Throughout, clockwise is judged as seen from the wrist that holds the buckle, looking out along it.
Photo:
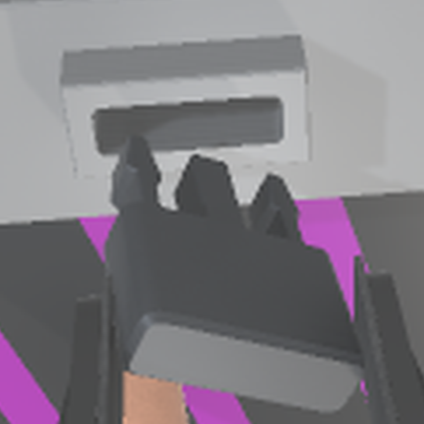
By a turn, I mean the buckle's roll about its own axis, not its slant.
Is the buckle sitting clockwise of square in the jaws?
yes
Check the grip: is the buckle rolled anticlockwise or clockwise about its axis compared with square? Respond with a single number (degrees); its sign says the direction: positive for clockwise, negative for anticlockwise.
27.7
